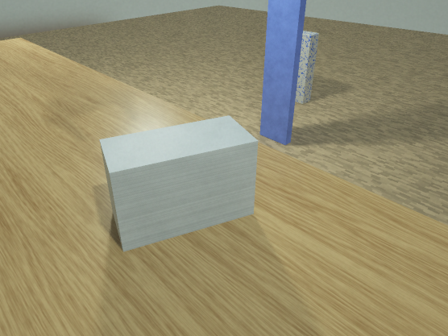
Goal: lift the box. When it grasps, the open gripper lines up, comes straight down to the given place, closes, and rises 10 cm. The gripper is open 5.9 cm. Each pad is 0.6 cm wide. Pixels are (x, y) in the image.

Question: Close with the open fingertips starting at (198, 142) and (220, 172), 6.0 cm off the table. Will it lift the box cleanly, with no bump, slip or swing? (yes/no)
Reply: no
